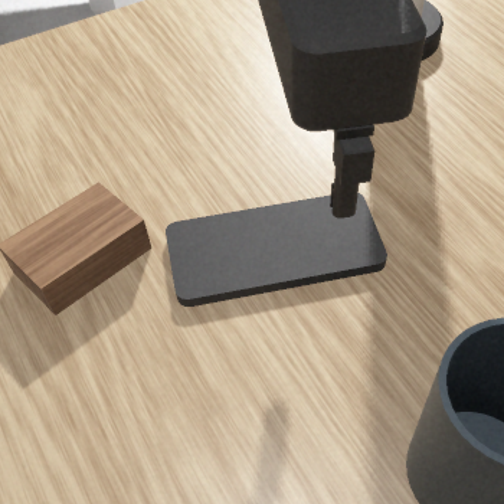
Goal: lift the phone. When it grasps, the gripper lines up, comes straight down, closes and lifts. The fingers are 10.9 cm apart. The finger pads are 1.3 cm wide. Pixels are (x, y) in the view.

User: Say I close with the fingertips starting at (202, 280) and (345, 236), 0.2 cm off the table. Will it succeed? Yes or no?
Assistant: No
